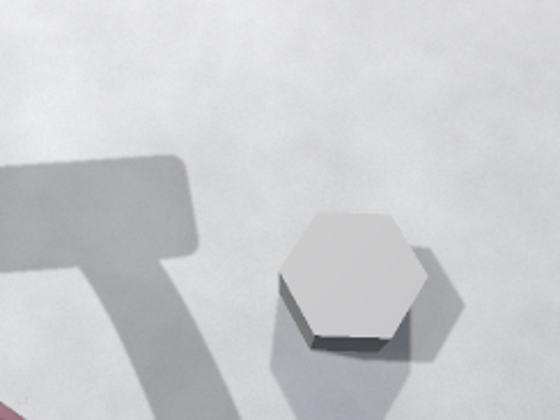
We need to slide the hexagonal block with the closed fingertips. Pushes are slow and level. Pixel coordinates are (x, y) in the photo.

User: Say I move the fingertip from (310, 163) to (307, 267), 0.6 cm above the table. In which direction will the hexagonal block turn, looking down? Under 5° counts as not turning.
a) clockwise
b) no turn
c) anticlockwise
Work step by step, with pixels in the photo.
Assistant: In the photo, it goes mostly down.
The center of mass is at (348, 284). Projected to the push's height, it's at (346, 289).
The push's line passes left of the center of mass.
Pushing down, left of the center of mass, turns it counterclockwise.
Answer: c
